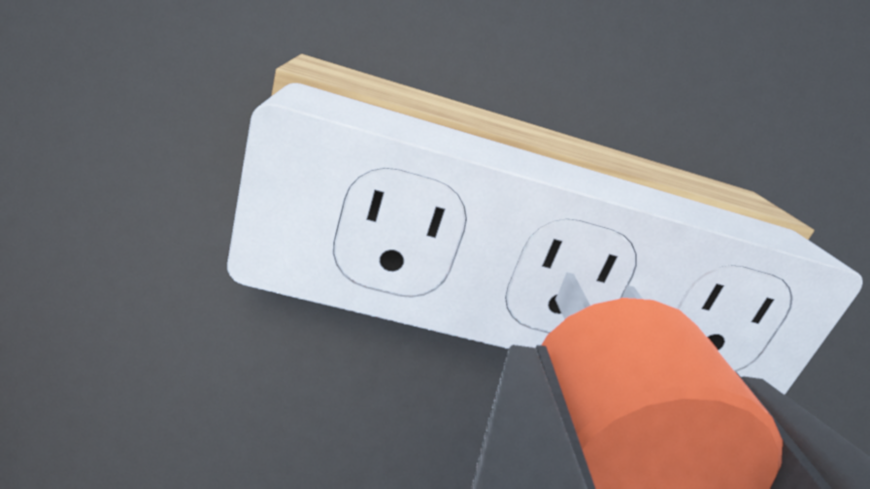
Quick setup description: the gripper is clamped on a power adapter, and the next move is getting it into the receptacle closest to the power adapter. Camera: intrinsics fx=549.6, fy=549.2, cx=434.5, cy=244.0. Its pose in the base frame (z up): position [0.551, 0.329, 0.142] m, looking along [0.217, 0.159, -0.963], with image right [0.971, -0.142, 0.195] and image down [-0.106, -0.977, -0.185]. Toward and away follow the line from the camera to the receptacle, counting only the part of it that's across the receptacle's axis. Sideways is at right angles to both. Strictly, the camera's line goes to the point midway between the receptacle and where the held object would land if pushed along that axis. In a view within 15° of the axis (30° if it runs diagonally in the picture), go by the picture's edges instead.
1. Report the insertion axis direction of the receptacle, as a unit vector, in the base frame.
[0.22, 0.57, -0.80]
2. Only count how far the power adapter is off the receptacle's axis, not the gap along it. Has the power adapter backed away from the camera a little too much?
Yes
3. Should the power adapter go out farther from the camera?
No
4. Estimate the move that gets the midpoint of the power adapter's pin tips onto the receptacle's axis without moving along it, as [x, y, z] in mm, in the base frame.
[-0.8, 1.7, 1.0]
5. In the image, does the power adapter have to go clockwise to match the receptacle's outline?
Yes.
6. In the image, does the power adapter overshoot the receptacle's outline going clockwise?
No.
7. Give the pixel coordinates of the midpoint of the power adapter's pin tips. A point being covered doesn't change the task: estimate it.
(585, 313)
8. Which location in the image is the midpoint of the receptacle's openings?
(570, 281)
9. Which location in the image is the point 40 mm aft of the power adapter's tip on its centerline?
(664, 472)
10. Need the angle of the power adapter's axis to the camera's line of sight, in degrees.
36°
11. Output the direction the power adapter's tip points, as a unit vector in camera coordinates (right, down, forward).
[-0.02, -0.43, 0.90]
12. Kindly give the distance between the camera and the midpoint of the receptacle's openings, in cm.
12.3 cm
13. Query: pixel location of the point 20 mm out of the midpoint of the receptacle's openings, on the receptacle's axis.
(597, 334)
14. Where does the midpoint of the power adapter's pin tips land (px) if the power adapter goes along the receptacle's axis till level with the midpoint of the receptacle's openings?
(573, 289)
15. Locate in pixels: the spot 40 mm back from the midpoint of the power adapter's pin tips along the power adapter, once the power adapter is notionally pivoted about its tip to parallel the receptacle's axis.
(664, 472)
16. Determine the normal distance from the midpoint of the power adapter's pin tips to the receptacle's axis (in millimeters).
2 mm
